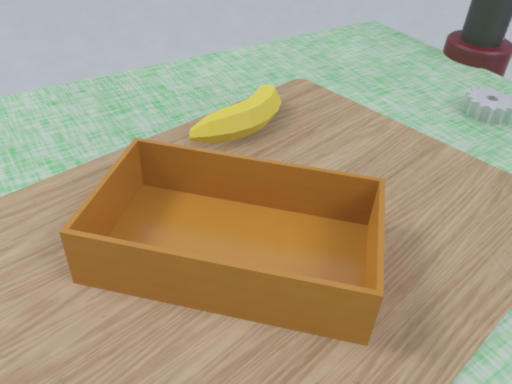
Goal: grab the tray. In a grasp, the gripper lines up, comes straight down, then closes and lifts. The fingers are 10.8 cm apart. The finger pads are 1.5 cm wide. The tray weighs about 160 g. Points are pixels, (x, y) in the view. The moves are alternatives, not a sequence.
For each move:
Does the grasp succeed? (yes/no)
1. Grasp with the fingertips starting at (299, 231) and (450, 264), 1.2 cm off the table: yes
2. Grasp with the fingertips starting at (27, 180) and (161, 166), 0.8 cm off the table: no
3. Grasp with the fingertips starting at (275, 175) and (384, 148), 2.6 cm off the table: no
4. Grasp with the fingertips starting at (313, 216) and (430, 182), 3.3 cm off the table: yes
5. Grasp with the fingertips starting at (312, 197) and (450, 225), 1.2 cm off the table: no
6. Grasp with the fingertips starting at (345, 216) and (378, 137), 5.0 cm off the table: no
